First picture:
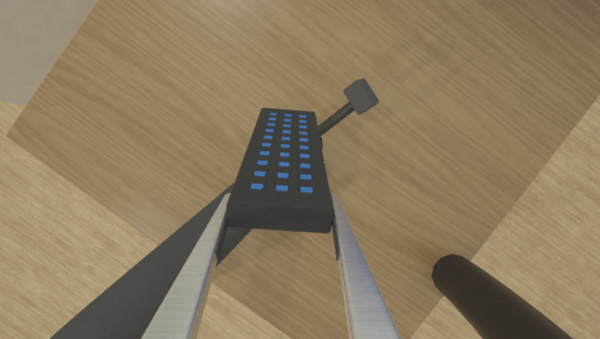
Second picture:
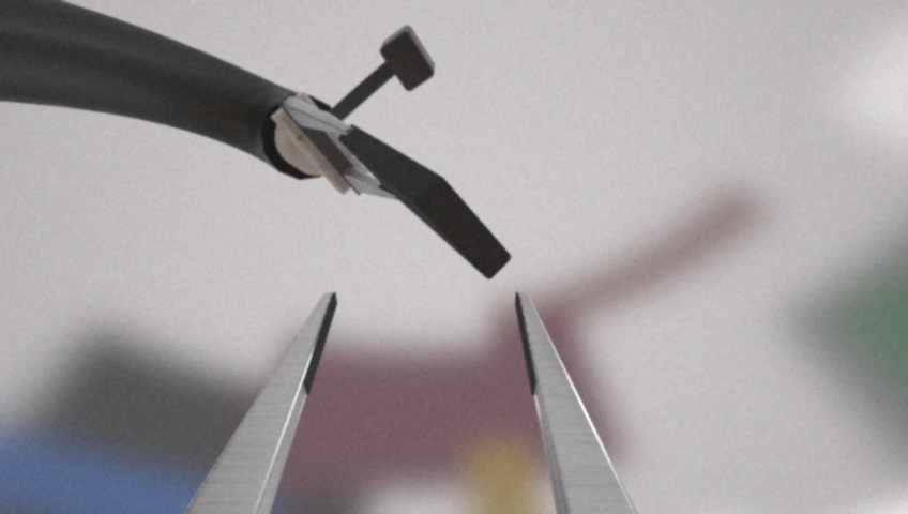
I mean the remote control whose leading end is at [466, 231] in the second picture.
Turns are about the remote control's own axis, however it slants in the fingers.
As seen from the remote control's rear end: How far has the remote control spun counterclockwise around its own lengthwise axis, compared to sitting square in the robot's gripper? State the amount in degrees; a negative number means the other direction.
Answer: -4.6

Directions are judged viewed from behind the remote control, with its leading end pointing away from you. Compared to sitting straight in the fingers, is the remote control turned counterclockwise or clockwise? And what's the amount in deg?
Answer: Clockwise, 4.6 degrees
